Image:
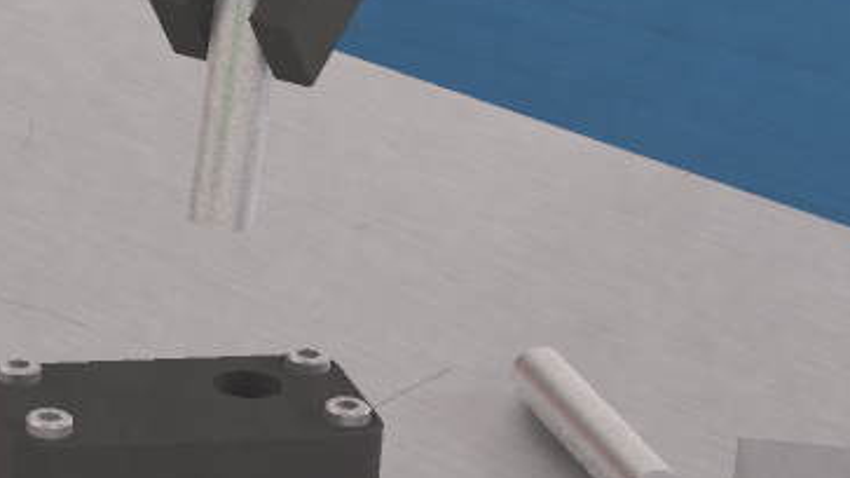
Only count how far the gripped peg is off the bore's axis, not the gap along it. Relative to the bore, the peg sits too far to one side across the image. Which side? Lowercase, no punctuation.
left

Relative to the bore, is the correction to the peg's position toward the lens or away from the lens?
Away from the lens

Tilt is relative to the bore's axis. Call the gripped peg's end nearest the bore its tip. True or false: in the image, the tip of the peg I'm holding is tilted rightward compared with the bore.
False

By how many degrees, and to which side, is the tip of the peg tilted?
4° to the left
